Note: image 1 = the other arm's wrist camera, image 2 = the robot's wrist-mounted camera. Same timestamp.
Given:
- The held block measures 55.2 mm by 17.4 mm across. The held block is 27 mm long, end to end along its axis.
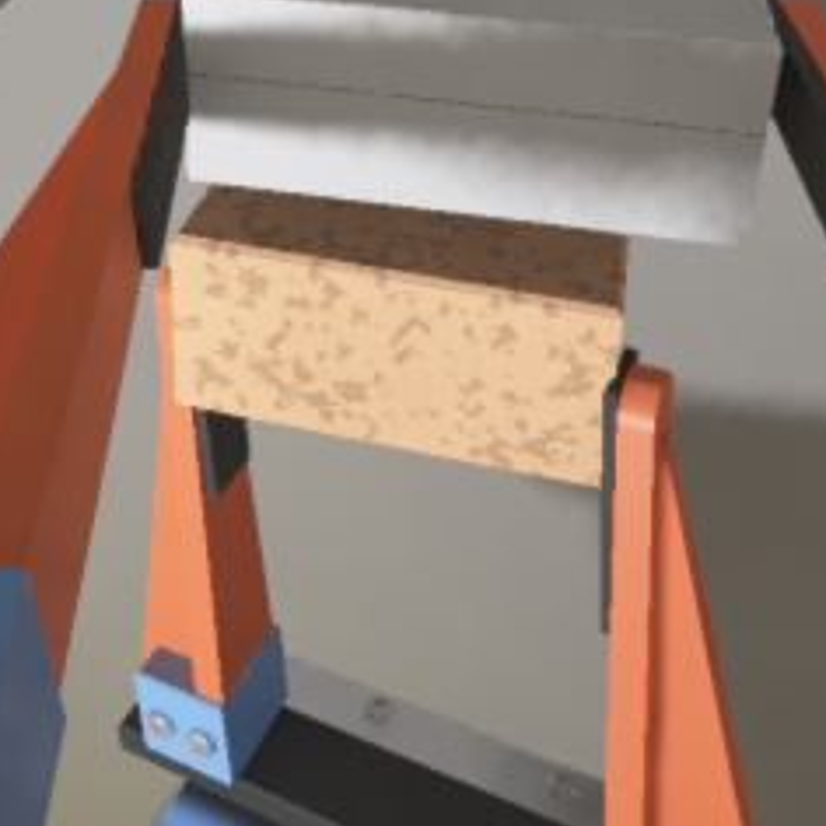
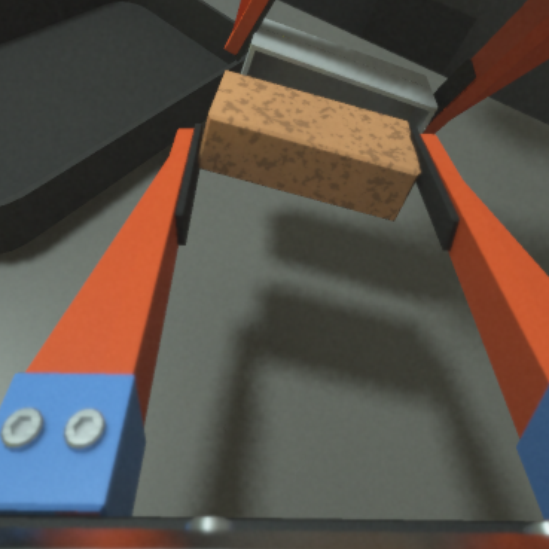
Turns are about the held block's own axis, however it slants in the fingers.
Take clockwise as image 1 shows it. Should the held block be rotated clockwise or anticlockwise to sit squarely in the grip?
Clockwise
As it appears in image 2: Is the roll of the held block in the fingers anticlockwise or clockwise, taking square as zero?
Clockwise
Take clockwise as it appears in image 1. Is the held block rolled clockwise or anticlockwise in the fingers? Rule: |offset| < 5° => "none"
Anticlockwise
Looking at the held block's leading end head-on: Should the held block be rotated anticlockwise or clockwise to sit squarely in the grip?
Clockwise
